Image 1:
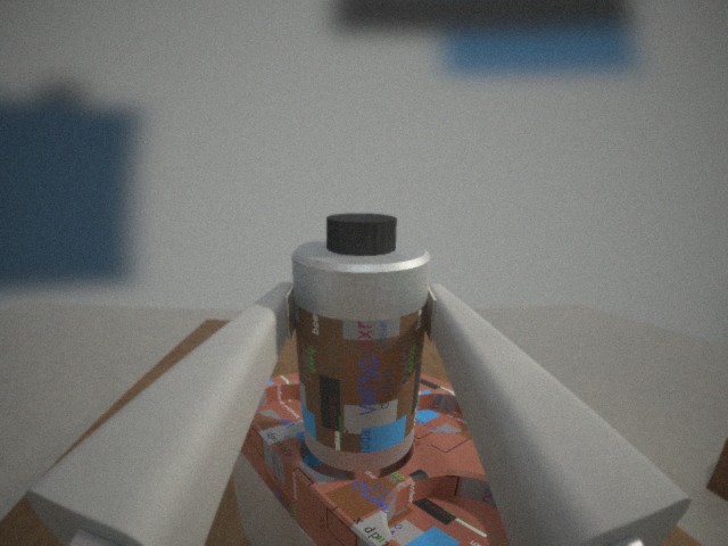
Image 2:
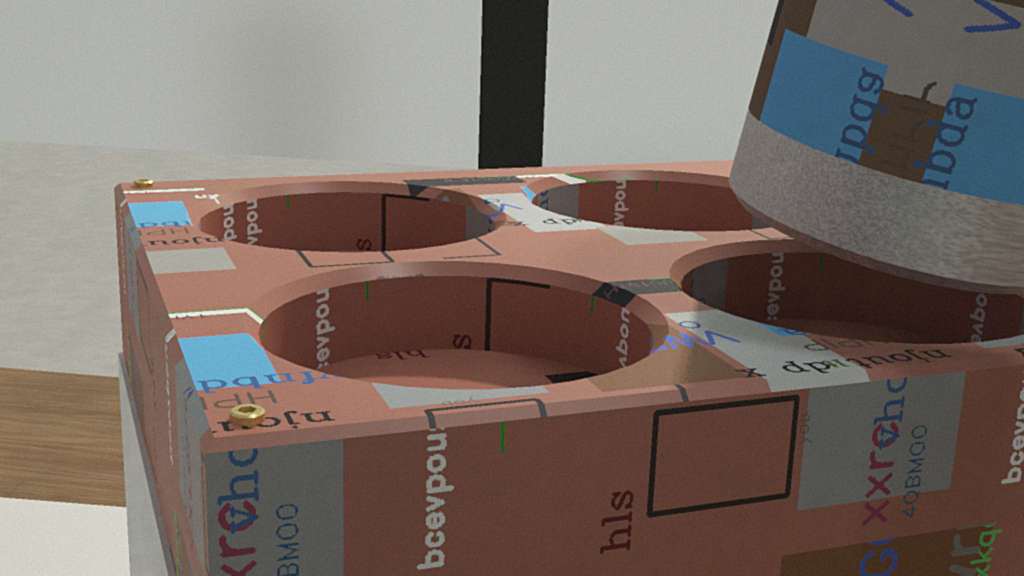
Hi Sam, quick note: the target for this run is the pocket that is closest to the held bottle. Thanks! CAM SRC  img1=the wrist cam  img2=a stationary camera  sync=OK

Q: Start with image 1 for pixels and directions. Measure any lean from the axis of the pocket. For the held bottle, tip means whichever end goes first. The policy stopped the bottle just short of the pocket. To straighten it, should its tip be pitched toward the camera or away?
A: Its tip should be pitched toward the camera.
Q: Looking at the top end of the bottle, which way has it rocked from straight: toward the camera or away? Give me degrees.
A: Toward the camera, 11°
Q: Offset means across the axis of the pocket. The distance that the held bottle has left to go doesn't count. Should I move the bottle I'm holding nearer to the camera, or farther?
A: I should move it farther.
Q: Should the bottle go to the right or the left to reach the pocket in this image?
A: The left
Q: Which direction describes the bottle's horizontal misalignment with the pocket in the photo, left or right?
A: Right
